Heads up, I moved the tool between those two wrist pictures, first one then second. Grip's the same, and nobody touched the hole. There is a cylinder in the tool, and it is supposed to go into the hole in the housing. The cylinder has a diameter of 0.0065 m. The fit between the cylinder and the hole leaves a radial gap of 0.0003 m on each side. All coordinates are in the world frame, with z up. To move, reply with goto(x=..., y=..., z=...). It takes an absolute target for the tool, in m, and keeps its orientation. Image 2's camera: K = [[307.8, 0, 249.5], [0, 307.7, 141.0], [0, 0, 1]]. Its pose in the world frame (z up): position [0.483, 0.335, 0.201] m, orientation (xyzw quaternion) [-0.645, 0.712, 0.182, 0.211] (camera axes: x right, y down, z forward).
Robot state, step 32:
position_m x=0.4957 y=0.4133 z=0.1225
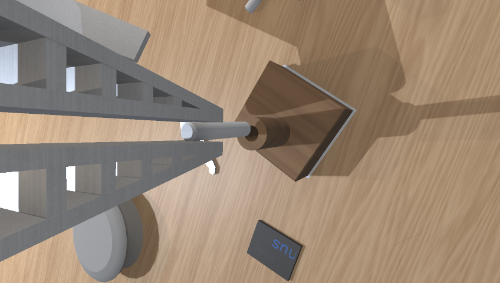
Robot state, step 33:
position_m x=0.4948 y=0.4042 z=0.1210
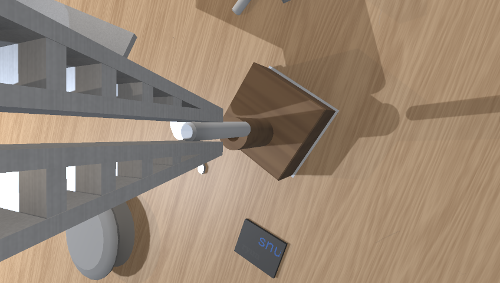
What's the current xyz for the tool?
x=0.4948 y=0.4042 z=0.1210
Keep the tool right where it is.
goto(x=0.4948, y=0.4042, z=0.1210)
